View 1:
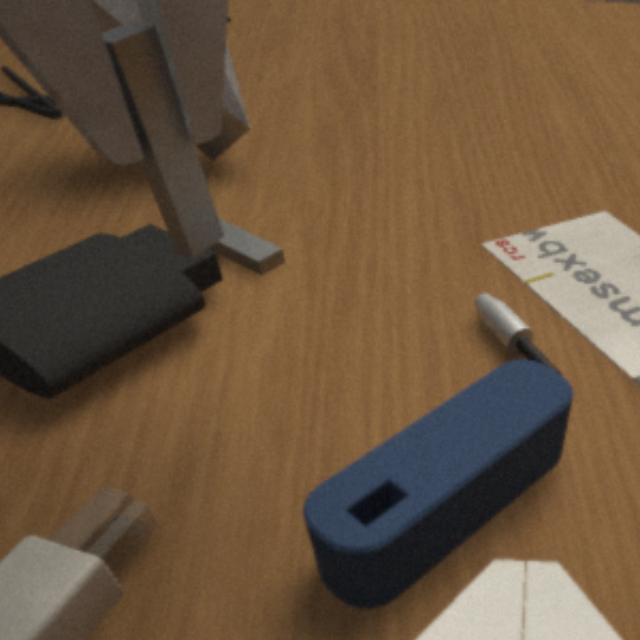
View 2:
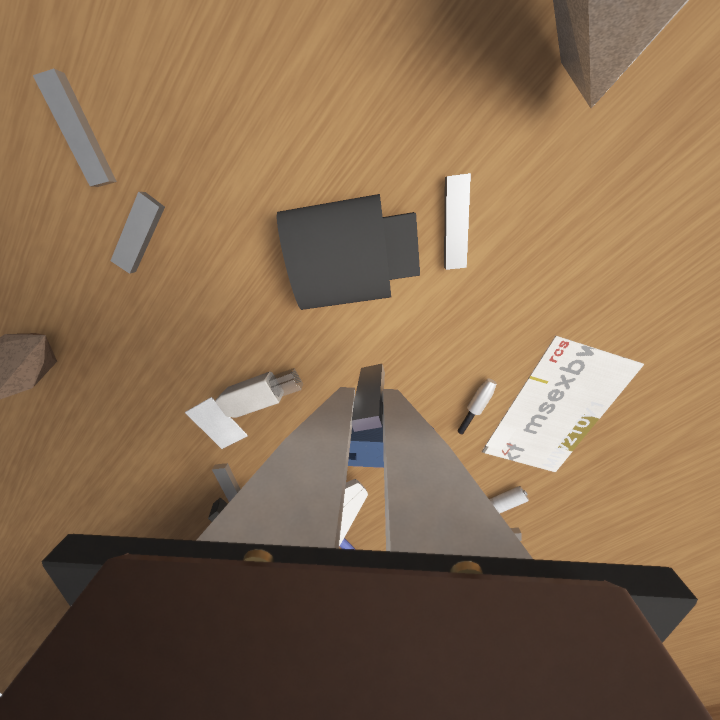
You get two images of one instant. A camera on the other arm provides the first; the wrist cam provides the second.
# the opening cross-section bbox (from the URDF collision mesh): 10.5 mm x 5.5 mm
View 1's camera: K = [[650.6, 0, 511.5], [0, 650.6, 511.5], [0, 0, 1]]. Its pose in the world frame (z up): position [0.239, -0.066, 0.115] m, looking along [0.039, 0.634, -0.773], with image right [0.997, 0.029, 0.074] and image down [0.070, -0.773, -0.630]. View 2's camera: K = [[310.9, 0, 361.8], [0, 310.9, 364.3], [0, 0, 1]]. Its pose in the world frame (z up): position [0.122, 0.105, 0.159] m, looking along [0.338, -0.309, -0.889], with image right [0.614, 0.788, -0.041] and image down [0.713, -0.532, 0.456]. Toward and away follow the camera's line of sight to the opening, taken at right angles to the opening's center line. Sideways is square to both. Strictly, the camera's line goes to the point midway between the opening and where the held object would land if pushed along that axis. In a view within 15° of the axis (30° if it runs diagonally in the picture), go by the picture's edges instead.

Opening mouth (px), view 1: (377, 502)
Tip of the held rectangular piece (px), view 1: (200, 244)
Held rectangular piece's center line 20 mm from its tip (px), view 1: (165, 146)
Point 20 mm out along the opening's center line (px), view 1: (366, 423)
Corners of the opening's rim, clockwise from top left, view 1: (345, 509), (388, 479), (408, 494), (365, 525)
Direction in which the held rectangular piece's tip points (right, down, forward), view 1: [-0.04, 0.61, 0.79]
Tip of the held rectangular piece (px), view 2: (372, 370)
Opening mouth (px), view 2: (346, 456)
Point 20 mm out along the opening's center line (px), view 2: (343, 483)
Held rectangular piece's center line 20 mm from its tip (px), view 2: (369, 394)
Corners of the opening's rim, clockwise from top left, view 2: (338, 452), (355, 453), (355, 460), (338, 459)
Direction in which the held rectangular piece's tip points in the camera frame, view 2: [0.09, -0.45, 0.89]
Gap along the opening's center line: 18.0 mm
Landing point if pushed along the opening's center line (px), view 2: (373, 353)
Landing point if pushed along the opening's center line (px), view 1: (223, 316)

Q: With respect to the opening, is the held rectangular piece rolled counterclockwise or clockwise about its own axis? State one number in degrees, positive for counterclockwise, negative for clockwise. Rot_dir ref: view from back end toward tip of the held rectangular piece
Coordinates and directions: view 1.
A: +17

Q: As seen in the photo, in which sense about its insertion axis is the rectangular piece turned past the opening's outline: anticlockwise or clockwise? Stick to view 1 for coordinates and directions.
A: anticlockwise

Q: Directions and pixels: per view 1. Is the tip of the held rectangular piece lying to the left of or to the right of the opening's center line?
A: Left

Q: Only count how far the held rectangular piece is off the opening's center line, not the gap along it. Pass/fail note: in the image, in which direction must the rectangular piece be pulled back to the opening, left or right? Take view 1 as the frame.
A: Right

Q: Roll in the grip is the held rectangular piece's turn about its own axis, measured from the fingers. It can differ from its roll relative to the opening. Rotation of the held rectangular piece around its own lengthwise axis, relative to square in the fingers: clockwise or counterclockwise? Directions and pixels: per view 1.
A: Counterclockwise

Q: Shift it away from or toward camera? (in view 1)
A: Toward

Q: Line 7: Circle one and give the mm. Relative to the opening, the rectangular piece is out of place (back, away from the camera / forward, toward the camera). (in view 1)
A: Back, away from the camera, 66.4 mm

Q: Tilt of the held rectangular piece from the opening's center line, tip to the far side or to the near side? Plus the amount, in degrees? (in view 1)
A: 1° to the far side

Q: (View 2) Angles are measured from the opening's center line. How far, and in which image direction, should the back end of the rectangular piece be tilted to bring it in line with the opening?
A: 3° to the right

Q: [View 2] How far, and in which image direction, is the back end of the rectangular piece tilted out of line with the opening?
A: 3° to the left
